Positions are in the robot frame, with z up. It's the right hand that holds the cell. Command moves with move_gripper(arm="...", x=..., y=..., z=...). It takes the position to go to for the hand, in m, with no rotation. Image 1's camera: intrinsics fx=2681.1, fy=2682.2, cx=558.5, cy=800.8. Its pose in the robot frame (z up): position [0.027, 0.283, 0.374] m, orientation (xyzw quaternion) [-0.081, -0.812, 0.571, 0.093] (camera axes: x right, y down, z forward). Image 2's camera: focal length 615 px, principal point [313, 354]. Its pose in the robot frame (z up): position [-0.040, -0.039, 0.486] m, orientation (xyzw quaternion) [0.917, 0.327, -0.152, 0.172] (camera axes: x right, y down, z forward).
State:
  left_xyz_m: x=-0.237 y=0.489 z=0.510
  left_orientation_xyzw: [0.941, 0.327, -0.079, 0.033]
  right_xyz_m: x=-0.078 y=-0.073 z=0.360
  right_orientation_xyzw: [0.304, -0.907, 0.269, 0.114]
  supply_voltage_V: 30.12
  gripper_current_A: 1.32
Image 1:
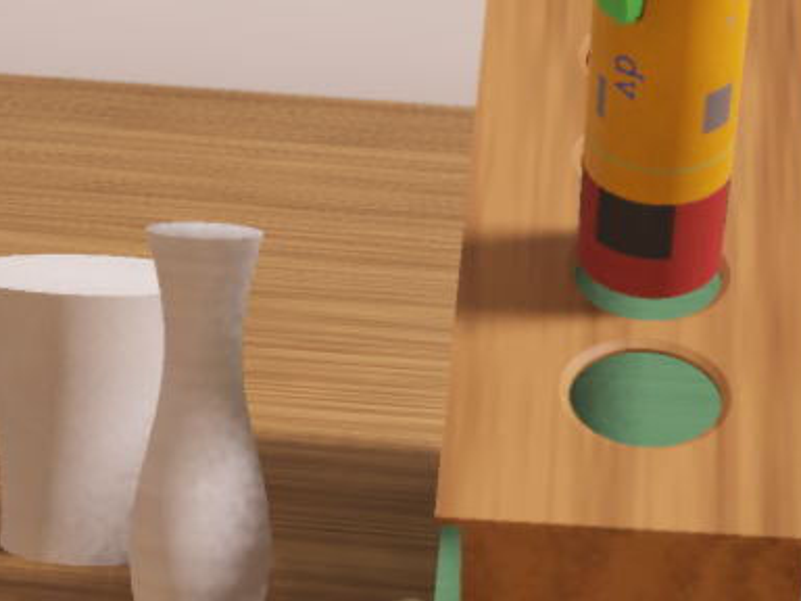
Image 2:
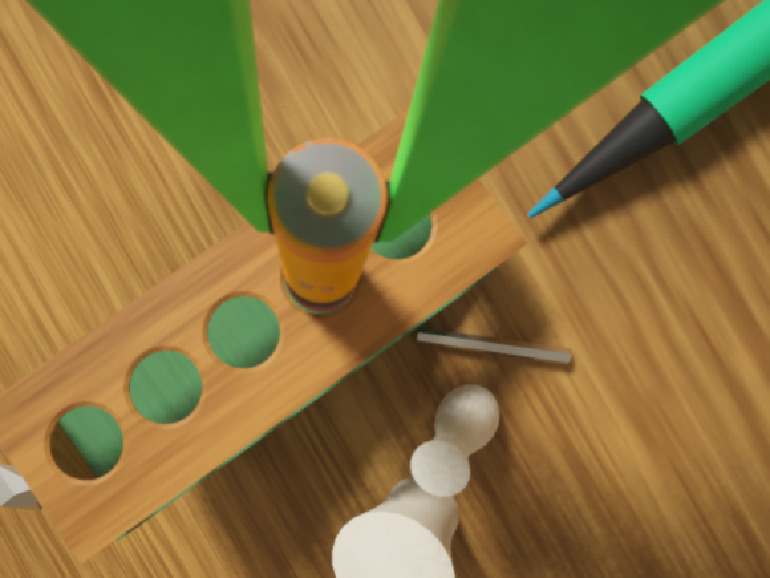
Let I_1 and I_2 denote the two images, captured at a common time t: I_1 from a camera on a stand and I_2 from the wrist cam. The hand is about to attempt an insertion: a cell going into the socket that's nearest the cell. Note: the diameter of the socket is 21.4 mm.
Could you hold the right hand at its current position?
move_gripper(arm="right", x=-0.078, y=-0.073, z=0.360)
